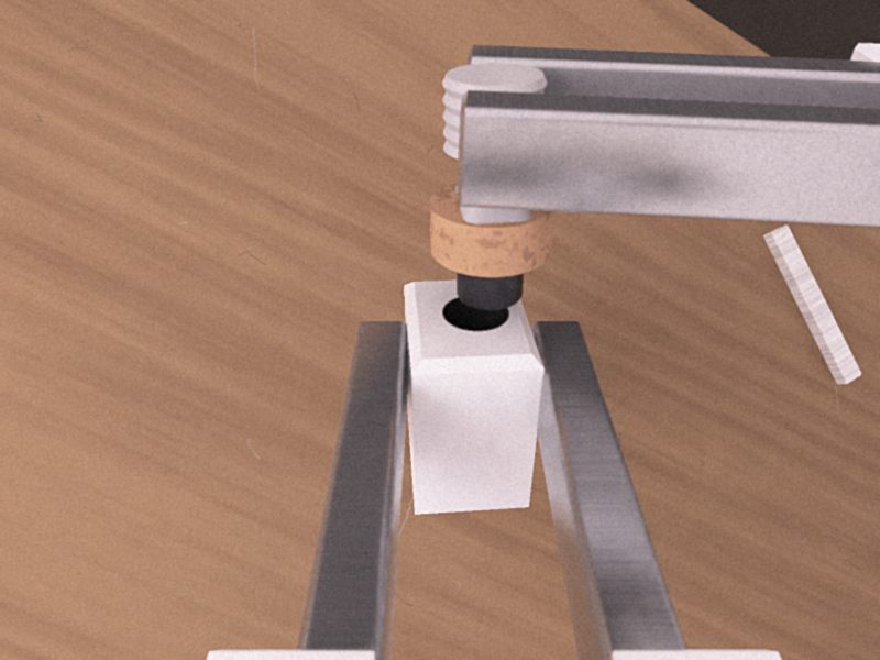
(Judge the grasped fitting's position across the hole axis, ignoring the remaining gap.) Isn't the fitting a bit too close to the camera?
No
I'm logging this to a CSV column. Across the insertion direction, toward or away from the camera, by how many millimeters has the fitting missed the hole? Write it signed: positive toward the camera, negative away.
-2.0
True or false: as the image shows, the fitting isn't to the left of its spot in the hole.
True
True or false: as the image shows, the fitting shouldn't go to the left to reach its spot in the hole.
False
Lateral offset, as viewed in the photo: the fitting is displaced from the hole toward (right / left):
Right
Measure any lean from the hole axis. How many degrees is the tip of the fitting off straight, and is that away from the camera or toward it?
2°, toward the camera
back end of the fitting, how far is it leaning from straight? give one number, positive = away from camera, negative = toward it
+2°
